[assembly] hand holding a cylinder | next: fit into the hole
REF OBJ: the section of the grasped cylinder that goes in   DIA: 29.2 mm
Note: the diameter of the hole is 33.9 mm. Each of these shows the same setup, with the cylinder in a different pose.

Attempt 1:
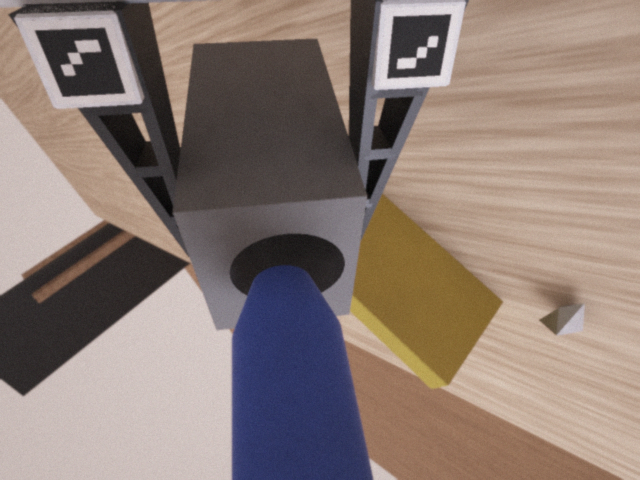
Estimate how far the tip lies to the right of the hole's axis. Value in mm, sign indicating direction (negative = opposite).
-2.3

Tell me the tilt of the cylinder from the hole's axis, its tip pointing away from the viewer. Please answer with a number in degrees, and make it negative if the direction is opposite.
+3.0

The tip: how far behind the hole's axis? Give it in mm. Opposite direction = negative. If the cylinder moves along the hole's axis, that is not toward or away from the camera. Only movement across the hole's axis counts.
+2.7

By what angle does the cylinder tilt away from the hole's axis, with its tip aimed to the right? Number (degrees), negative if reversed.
-0.2

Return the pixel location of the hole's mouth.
[288, 271]

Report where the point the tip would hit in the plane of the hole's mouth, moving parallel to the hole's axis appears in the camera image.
[281, 277]

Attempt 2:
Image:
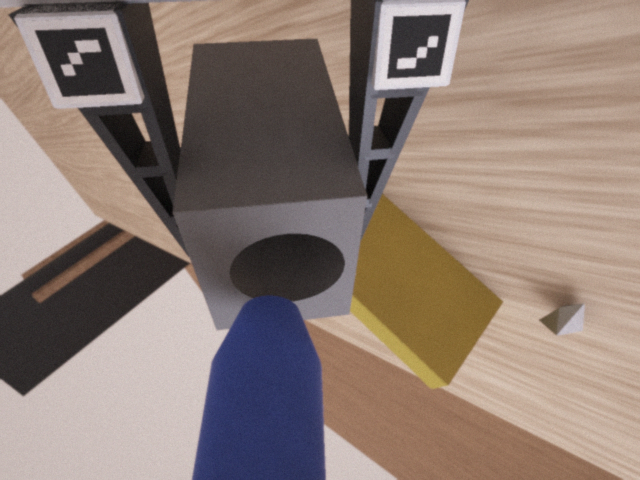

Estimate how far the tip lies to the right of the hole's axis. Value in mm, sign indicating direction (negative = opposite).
-6.4

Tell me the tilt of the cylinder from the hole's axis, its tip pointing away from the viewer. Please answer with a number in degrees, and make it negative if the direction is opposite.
+4.6

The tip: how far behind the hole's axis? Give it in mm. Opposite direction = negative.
+9.0

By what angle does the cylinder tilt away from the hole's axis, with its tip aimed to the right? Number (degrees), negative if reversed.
+6.4

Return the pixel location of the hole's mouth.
[288, 271]

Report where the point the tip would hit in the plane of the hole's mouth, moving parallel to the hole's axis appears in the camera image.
[268, 290]

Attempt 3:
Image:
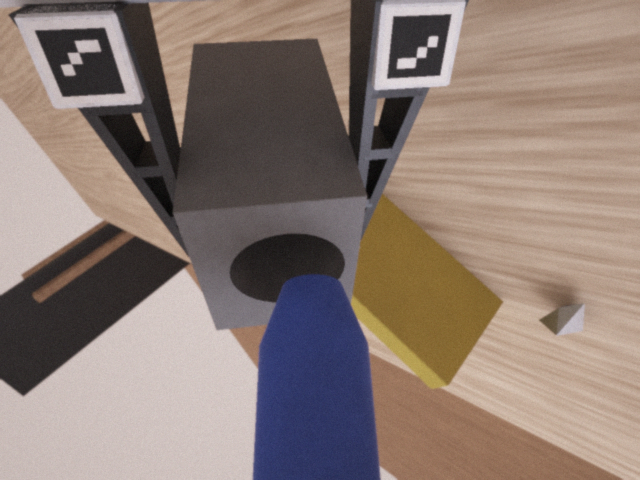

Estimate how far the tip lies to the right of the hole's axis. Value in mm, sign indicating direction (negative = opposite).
+6.4

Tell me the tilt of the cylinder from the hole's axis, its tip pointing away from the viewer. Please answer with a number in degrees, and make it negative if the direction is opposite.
-8.6

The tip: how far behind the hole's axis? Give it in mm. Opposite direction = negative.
+1.9

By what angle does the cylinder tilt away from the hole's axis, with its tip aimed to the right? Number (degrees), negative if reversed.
+6.9

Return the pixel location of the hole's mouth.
[288, 271]

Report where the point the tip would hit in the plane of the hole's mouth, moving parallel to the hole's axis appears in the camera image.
[310, 272]

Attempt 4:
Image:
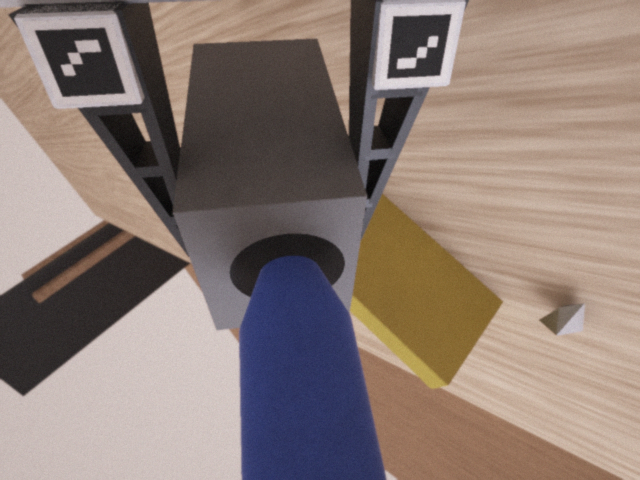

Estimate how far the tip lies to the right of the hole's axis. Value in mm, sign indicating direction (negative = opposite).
+0.3

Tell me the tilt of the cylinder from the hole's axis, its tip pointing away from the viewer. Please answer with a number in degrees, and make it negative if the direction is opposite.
0.0

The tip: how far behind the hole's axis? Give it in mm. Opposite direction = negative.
-2.2

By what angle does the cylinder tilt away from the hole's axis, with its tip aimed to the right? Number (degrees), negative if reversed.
0.0

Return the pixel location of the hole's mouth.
[288, 271]

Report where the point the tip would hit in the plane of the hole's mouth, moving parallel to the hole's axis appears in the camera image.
[288, 266]

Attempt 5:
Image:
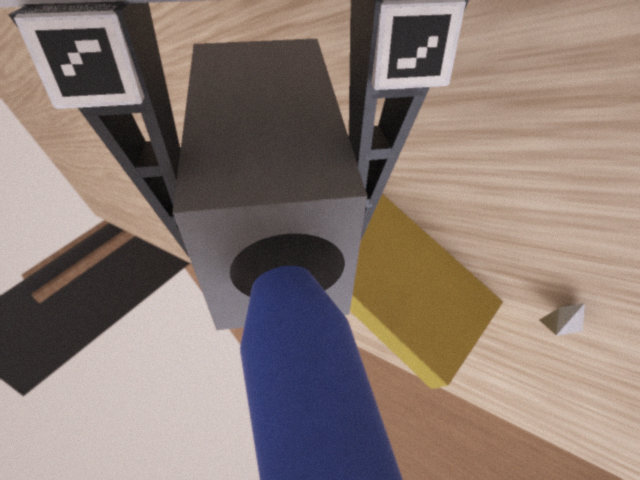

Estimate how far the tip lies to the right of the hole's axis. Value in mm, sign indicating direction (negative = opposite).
-2.1

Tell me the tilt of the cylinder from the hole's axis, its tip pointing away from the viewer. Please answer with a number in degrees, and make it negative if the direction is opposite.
-2.1

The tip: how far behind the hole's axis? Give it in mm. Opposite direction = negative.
-0.2

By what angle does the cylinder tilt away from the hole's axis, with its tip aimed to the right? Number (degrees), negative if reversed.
-6.8

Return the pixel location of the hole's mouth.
[288, 271]

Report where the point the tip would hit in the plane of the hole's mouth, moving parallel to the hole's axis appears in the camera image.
[281, 271]

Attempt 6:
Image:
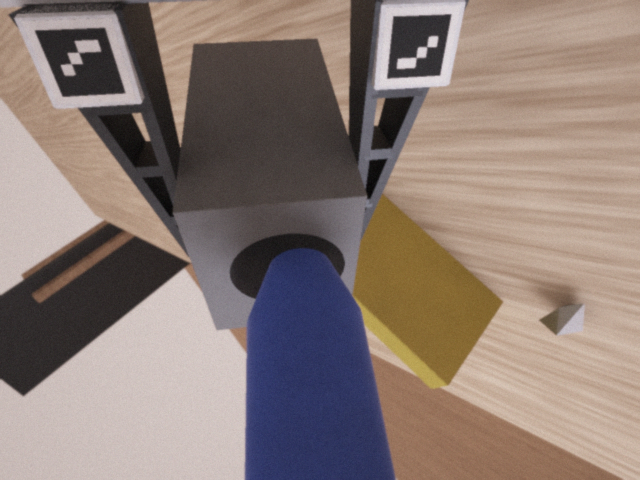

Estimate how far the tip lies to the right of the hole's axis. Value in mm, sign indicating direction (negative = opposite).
+3.4

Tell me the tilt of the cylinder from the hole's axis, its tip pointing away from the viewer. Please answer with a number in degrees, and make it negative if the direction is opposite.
+1.8

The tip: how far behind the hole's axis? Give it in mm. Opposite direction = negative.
-4.6

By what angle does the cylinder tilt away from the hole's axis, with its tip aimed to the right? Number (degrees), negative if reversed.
+2.1

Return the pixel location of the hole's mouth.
[288, 271]

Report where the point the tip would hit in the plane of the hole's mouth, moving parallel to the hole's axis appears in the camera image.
[298, 260]

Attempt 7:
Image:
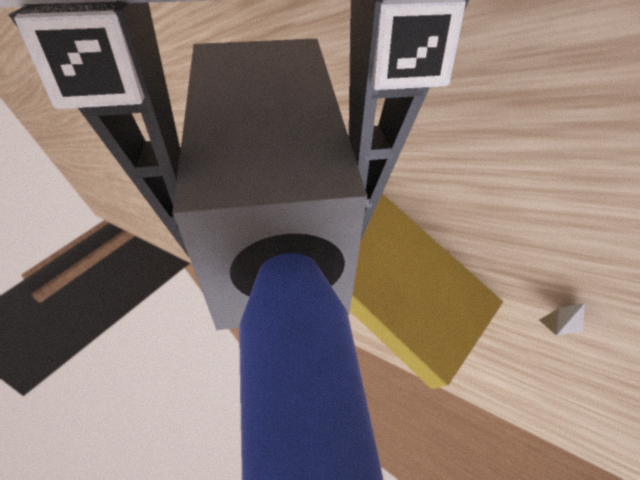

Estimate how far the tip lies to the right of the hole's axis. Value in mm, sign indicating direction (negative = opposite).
0.0

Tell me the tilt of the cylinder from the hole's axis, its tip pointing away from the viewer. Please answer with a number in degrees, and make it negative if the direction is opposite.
0.0

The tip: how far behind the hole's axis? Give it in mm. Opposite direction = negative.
0.0

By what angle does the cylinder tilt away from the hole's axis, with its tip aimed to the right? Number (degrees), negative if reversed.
0.0

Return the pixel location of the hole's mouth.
[288, 271]

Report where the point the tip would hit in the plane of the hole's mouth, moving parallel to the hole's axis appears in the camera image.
[288, 271]

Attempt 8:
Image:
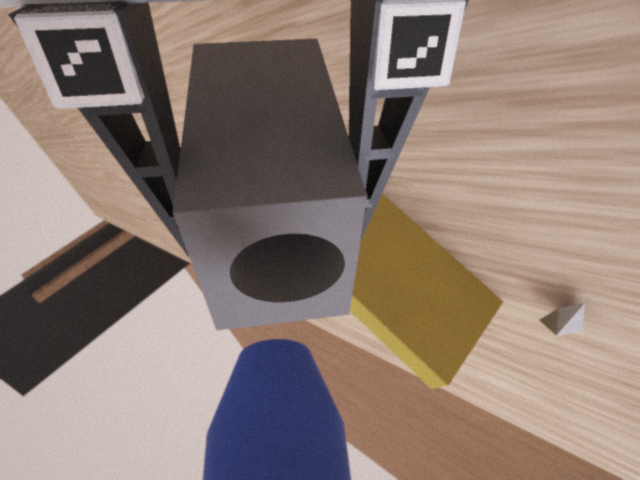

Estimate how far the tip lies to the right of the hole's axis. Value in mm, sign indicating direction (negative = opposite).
-5.7

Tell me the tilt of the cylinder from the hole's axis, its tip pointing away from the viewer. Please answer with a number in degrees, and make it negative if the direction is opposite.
+2.1

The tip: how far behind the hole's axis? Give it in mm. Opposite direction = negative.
-3.7

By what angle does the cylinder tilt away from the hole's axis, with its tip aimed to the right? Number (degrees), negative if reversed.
+2.8

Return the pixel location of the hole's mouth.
[288, 271]

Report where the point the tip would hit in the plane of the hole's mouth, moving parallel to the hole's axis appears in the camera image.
[268, 266]
